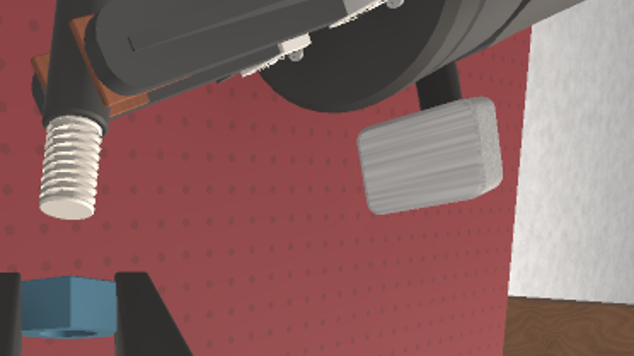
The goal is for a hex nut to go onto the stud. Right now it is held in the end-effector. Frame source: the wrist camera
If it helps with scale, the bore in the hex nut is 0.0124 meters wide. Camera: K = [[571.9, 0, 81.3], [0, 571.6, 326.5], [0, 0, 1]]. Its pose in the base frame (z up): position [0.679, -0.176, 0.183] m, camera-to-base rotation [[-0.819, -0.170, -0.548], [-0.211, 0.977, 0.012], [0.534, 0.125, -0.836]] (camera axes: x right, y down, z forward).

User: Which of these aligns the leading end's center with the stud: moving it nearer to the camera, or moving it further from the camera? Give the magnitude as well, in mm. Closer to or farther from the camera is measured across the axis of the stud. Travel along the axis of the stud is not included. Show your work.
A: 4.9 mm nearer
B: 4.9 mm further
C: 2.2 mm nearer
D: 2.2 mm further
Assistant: Leading end at (68, 286), stud at (66, 210)
Gap along the axis ≈ 14.8 mm
Pushed straight on, it lands at (75, 219)
Its miss has a component of 8.1 px further from the camera
Scale that way ≈ 1.64 px/mm
Offset = 8.1 / 1.64 = 4.9 mm
Answer: A
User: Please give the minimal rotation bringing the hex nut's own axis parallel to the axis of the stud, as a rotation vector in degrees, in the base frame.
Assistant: [-2, 1, -6]
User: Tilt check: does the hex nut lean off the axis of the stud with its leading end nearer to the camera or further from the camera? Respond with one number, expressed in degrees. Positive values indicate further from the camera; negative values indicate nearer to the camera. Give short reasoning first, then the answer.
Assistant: If it were straight, the hex nut would be seen about 77° from end-on
It's seen about 79° from end-on
Its back end leans 79 - 77 = 2° further from the camera, so its leading end points nearer to the camera
Answer: -2
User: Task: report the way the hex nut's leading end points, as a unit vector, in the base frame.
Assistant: [0.11, -0.97, -0.23]
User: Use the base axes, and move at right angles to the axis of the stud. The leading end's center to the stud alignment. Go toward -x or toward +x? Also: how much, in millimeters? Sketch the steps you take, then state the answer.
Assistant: Move to the right ≈ -2.0 mm, along [-0.85, -0.11, 0.51]
Move further from the camera ≈ -4.9 mm, along [-0.52, 0.17, -0.84]
x: -2.0 × -0.85 + -4.9 × -0.52 = 4.2 mm
Answer: 4.2 mm +x
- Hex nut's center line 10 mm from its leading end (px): (68, 332)
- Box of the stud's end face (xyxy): [38, 199, 93, 220]
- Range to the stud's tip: 12.1 cm
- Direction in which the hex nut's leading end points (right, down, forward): [-0.01, -0.99, 0.12]
